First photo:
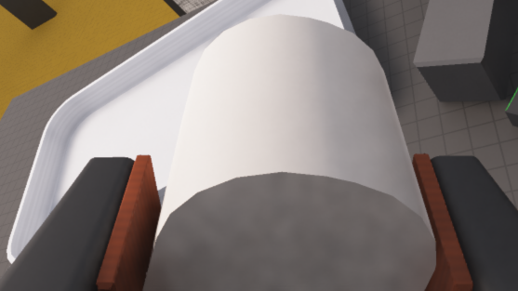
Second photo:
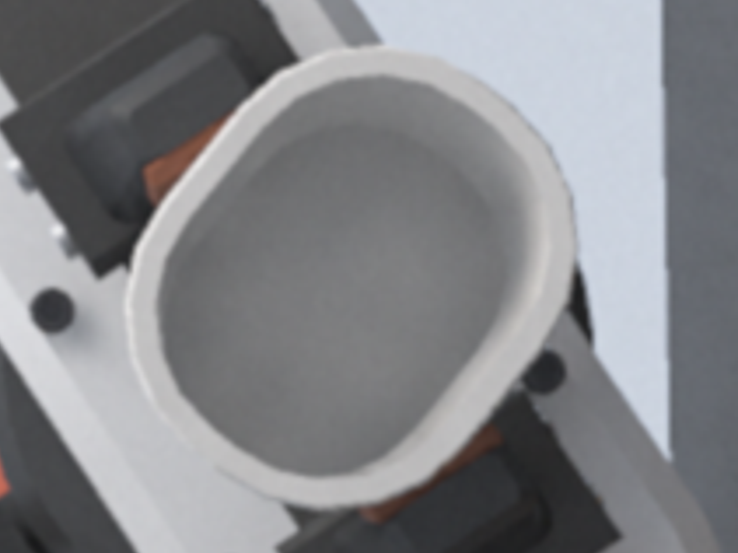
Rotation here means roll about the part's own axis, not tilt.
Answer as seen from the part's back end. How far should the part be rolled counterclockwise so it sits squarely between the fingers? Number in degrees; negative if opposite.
17.4

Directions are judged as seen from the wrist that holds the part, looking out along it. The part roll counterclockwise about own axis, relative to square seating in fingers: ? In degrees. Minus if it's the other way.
-17.4

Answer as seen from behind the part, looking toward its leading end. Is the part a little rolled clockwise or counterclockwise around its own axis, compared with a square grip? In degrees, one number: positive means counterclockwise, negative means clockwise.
-17.4

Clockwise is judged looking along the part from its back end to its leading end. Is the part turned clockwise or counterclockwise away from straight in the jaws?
clockwise

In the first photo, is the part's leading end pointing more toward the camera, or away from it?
away
